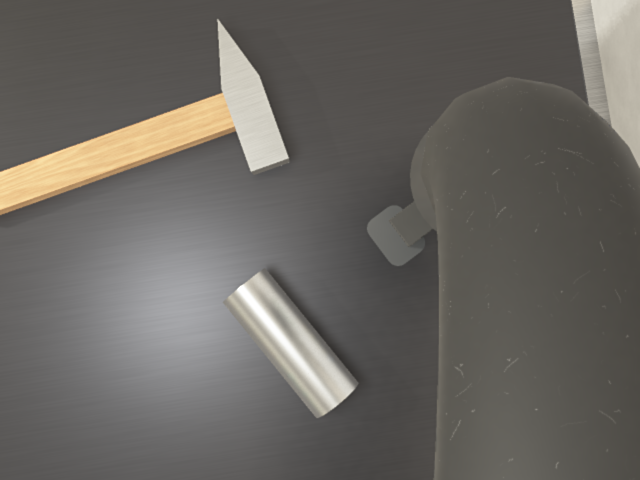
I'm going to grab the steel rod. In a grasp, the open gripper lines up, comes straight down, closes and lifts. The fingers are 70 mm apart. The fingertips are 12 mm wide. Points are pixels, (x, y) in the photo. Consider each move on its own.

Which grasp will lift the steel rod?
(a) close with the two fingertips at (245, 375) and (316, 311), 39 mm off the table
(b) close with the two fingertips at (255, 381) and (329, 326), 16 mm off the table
(b)
